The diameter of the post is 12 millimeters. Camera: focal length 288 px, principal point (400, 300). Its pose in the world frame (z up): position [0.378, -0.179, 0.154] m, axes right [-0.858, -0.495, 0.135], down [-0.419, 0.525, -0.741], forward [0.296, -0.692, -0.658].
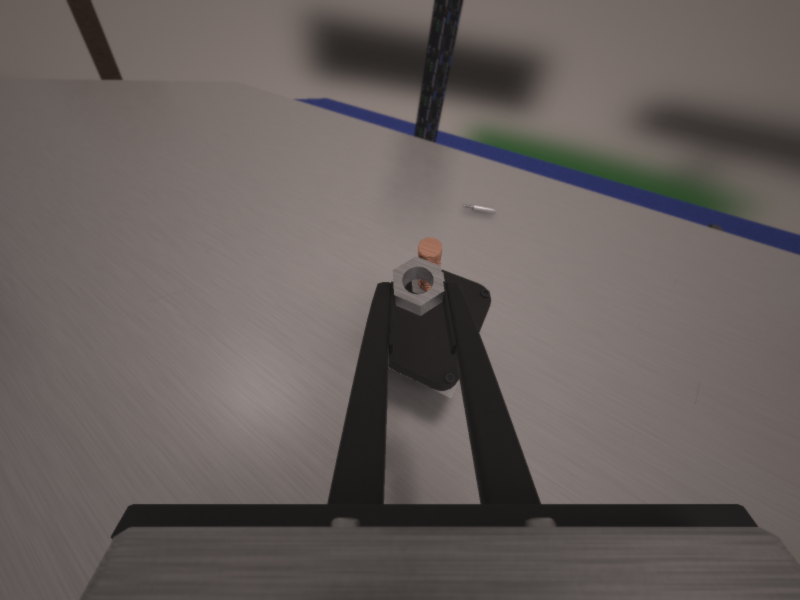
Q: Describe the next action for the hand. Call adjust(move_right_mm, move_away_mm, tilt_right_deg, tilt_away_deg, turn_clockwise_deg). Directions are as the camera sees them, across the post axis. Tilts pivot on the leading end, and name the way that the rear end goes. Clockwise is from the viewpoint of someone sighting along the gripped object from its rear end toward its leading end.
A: adjust(4.9, 27.7, 0, 0, 0)
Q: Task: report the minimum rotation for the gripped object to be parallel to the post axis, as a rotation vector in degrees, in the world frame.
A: [0, 0, 0]
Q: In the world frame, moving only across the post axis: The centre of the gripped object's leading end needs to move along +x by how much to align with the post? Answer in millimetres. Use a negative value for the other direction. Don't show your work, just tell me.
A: +8.3
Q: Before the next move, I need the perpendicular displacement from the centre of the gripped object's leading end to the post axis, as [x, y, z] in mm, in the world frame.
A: [8.3, -24.2, 11.8]
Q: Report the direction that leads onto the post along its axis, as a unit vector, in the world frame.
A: [0.03, -0.43, -0.90]
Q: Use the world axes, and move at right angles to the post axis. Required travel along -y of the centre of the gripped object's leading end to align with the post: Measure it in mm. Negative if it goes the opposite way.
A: +24.2
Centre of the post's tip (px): (430, 246)
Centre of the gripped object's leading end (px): (418, 292)
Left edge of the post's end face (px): (418, 246)
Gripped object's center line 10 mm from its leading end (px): (417, 280)
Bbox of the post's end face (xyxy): [418, 237, 442, 256]
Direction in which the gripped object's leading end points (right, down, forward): [0.06, 0.43, 0.90]
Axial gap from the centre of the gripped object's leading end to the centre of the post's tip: 6.2 mm
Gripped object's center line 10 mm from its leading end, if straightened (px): (417, 280)
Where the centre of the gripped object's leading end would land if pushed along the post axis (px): (418, 298)
